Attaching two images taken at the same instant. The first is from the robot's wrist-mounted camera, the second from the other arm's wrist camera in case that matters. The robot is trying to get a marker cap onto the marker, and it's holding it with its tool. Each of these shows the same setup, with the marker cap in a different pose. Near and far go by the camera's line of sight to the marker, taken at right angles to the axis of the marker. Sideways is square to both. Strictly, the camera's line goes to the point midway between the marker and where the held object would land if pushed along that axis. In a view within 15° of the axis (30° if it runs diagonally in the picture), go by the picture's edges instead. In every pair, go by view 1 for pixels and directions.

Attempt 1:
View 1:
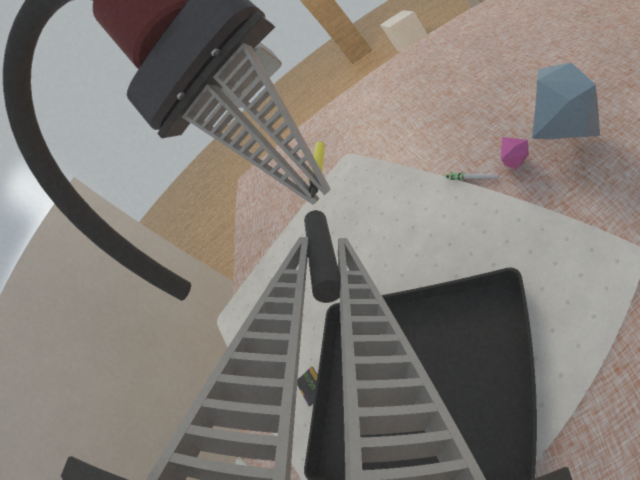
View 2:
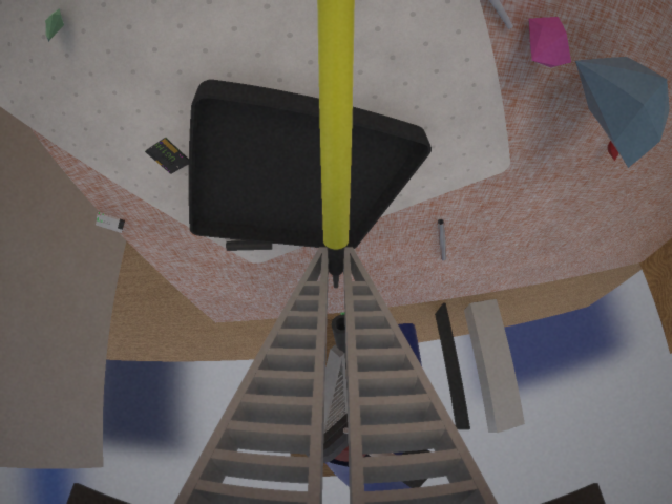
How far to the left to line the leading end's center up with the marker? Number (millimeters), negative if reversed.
3

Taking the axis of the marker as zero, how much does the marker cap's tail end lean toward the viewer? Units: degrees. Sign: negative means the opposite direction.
1

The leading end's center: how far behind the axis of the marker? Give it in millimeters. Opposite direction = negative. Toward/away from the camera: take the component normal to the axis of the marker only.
-2
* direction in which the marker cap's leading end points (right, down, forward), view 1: [-0.10, -0.53, 0.84]

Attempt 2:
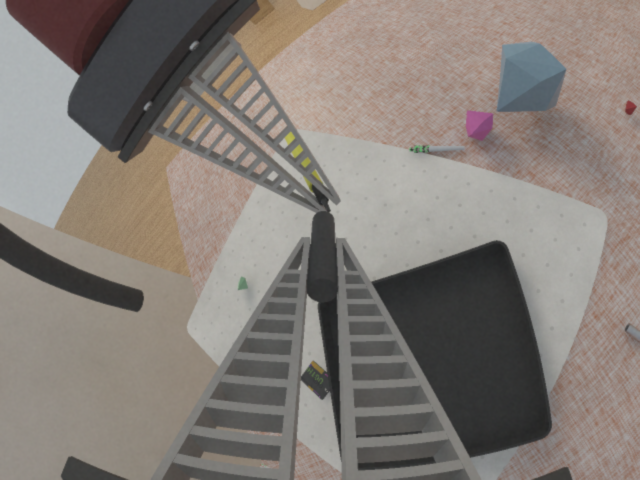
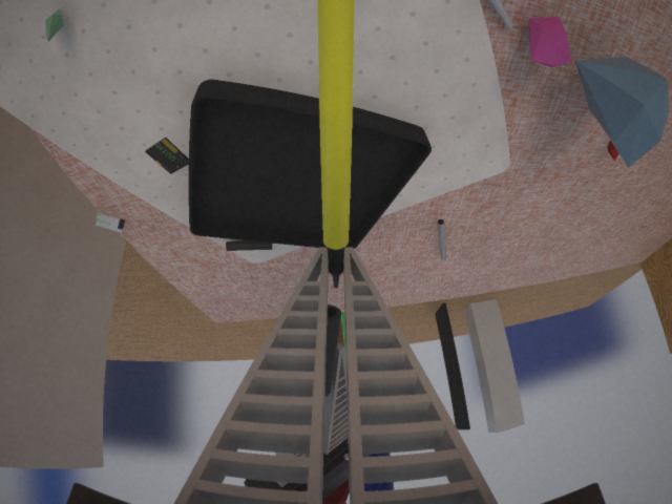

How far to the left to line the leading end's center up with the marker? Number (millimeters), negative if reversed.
-5

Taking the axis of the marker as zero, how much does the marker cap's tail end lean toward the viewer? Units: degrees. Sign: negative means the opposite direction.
15

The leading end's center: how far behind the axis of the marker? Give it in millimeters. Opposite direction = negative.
-4
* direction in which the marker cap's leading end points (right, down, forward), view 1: [0.02, -0.52, 0.86]

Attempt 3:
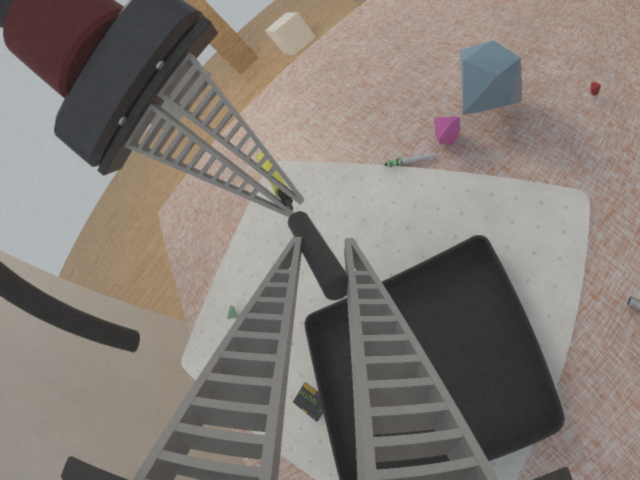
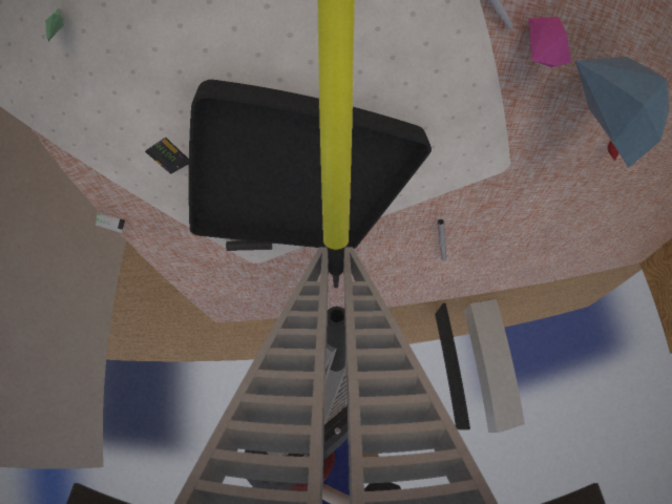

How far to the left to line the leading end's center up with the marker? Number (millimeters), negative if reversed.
0

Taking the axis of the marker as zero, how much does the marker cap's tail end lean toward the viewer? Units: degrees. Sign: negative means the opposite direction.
-2

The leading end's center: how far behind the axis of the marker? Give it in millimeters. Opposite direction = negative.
-2
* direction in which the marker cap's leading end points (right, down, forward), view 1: [-0.32, -0.50, 0.80]

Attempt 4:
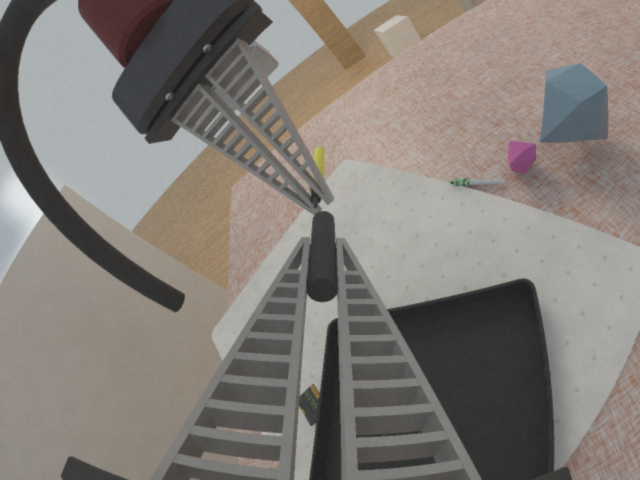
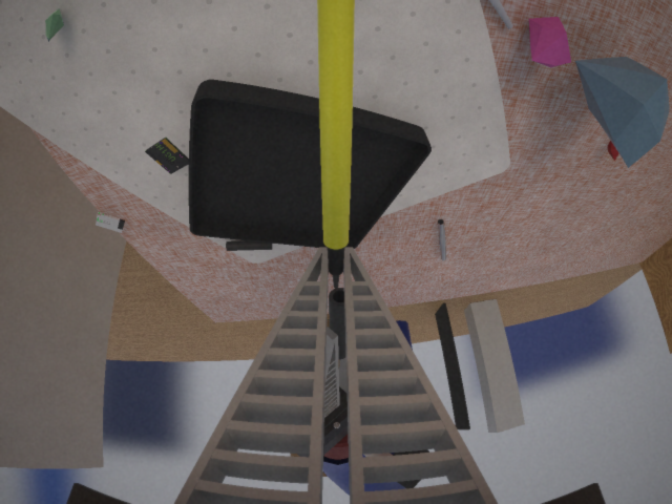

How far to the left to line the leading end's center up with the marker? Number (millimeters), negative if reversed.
4

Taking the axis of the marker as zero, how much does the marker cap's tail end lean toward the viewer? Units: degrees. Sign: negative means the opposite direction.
0

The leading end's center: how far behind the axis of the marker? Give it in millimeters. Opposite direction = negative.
1
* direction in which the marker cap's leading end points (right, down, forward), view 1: [0.02, -0.52, 0.86]
